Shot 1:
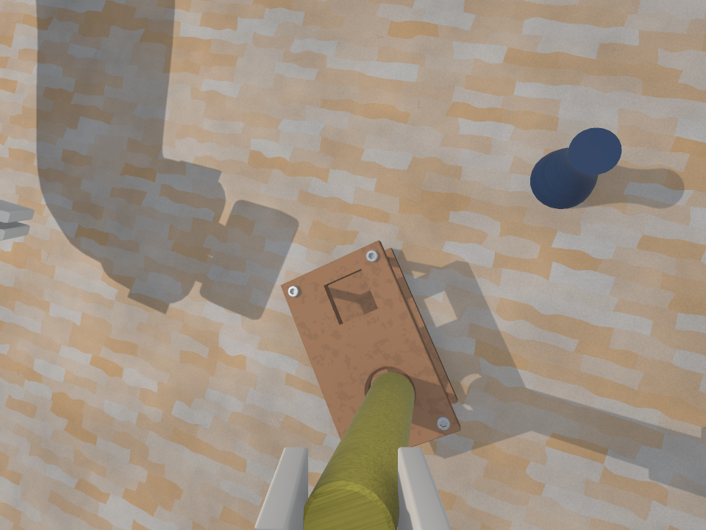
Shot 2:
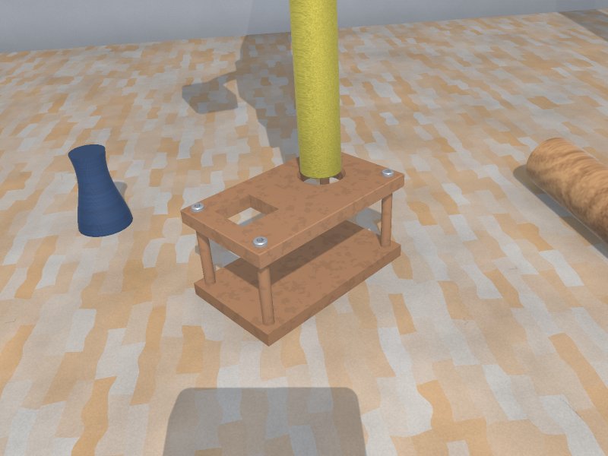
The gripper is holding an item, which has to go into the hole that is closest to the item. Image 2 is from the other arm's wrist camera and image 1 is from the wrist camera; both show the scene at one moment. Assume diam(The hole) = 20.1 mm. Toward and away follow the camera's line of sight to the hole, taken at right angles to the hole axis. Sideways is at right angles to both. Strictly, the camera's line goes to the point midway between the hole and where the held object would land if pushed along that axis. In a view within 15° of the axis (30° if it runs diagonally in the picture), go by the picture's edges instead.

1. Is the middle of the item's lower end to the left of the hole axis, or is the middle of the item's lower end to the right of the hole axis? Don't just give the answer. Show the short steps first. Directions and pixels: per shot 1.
Tip at (392, 394), hole at (389, 392)
Gap along the axis ≈ 0.5 mm
Pushed straight in, it lands at (392, 393)
Its miss has a component of 3.0 px to the right
Scale that way ≈ 2.32 px/mm
Offset = 3.0 / 2.32 = 1.3 mm
Answer: Right

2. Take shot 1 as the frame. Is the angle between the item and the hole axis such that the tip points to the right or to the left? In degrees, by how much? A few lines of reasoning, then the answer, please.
Tip at (392, 394)
50 mm back along its center line: (377, 440)
If it were straight, that would be at (371, 439)
The difference has a component of 5.7 px to the right
At about 3.29 px/mm, that's 5.7 / 3.29 = 1.7 mm
Its rear end leans asin(1.7 / 50) = 2° that way, so its tip points to the left
Answer: Left, 2°
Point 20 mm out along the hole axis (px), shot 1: (382, 407)
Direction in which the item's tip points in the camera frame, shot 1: [0.20, 0.04, 0.98]
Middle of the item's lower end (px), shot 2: (320, 171)
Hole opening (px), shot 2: (321, 173)
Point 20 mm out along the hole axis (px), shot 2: (319, 133)
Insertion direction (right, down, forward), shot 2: [0.05, 0.85, 0.52]
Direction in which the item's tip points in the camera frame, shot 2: [0.06, 0.87, 0.49]
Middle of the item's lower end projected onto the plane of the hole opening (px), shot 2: (321, 172)
